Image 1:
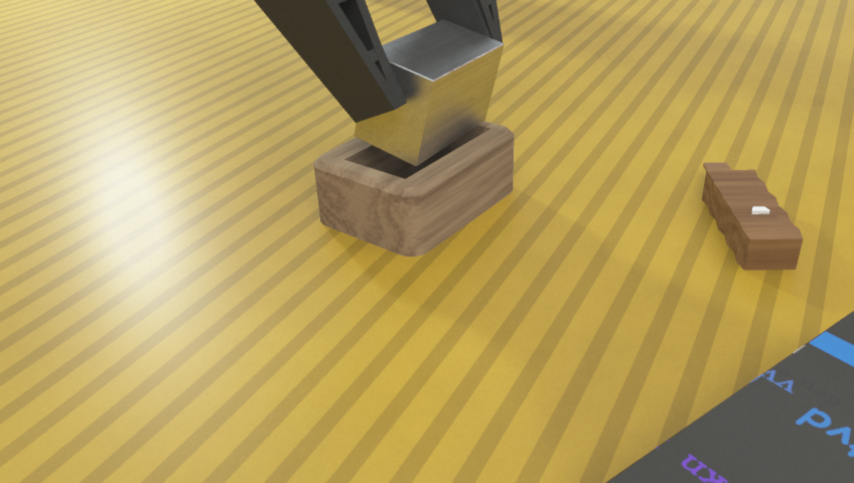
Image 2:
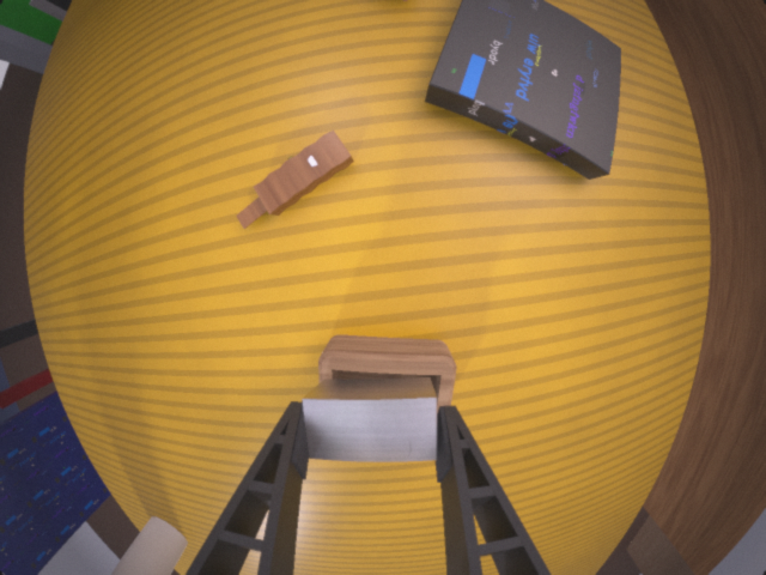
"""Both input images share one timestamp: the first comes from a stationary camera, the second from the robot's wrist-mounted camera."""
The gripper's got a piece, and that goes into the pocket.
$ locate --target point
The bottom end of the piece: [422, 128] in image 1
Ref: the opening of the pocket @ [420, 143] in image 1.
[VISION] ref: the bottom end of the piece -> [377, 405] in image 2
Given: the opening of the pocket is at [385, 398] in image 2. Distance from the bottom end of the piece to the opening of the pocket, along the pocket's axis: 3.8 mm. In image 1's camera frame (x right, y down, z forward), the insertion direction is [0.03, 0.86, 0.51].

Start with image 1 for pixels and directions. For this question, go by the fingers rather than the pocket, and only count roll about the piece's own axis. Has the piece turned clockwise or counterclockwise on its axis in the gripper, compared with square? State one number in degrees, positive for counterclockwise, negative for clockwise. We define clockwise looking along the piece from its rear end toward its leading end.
4
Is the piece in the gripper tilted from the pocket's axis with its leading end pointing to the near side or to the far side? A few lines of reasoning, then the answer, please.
Leading end at [422, 128]
20 mm back along its center line: [434, 71]
If it were straight, that would be at [420, 68]
The difference has a component of 2.0 px to the near side
At about 1.05 px/mm, that's 2.0 / 1.05 = 1.9 mm
Its rear end leans asin(1.9 / 20) = 5° that way, so its leading end points to the far side
Answer: Far side
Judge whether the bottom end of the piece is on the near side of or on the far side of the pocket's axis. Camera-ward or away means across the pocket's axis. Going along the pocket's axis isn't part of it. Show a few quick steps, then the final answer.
Image 1: leading end at [422, 128], pocket at [420, 143]
Image 2: leading end at [377, 405], pocket at [385, 398]
Let g be the gap along the axis, d the offset away from image 1's camera, and s the offset to the right in image 1
s ≈ 1.0 mm
In image 1 it looks 4.8 mm out along the axis: 0.91 g + 0.4 d = 4.8
In image 2 it looks -3.1 mm across the axis (right is positive): -0.79 d - 0.62 s = -3.1
Solving: g = 3.9 mm, d = 3.1 mm
Answer: Far side
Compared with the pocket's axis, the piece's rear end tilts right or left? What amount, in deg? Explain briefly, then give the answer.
Leading end at [422, 128]
20 mm back along its center line: [434, 71]
If it were straight, that would be at [420, 68]
The difference has a component of 13.7 px right
At about 3.23 px/mm, that's 13.7 / 3.23 = 4.2 mm
Its rear end leans asin(4.2 / 20) = 12° that way, so its leading end points left
Answer: Right, 12°
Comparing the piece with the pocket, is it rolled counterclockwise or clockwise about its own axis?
Counterclockwise
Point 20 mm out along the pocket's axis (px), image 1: [417, 84]
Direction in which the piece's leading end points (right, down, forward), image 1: [-0.18, 0.80, 0.57]
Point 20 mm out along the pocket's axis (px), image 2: [383, 426]
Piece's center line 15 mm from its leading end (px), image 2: [373, 418]
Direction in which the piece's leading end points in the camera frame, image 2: [0.08, 0.06, 1.00]
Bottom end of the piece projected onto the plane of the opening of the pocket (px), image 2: [377, 400]
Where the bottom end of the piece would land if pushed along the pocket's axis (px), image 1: [423, 139]
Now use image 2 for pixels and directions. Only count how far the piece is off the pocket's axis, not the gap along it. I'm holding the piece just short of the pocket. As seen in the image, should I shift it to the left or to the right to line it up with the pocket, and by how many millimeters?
To the right, 3.0 mm
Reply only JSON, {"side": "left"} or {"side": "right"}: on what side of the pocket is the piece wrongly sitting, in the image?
{"side": "left"}
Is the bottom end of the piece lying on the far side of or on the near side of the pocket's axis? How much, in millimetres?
Far side, 1.2 mm
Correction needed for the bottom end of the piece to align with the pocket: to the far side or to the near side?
Near side
